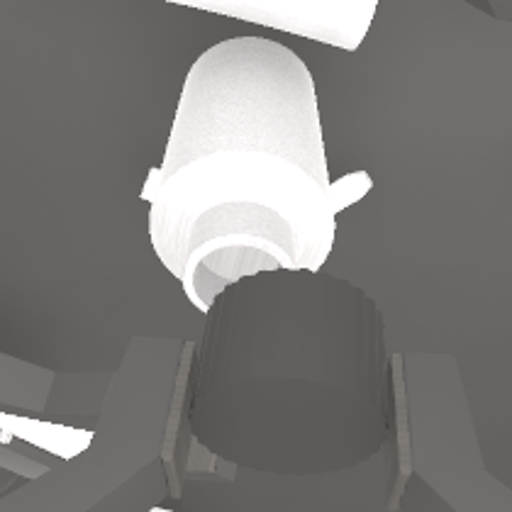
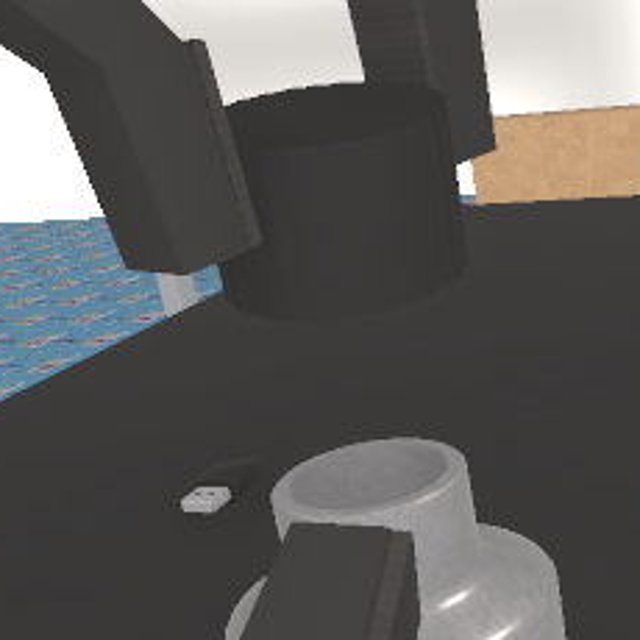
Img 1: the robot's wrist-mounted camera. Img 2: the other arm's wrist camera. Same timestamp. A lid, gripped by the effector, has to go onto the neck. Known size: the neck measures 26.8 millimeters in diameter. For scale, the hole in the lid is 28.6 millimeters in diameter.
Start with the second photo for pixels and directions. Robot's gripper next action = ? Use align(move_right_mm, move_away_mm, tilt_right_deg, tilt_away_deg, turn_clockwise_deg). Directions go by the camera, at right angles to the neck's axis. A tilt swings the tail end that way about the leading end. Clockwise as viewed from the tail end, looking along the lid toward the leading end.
align(-2.5, -15.0, 0, 8, 0)

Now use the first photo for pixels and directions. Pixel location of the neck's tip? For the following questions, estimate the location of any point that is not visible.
(239, 282)

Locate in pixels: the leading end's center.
(295, 329)

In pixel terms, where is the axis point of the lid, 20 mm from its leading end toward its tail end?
(288, 420)

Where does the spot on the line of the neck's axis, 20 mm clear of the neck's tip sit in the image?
(236, 345)

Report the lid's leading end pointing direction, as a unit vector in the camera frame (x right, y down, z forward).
[0.06, -0.75, 0.66]

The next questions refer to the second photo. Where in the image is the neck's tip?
(369, 474)

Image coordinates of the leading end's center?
(348, 272)

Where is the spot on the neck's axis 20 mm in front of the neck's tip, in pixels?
(341, 336)

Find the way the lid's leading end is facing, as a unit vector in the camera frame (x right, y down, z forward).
[0.07, 0.86, 0.50]

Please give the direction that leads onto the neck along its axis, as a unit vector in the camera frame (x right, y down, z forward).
[0.11, 0.92, 0.37]

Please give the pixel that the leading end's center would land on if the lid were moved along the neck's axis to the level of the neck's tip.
(379, 434)

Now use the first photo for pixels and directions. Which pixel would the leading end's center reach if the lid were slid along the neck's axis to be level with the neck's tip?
(290, 249)
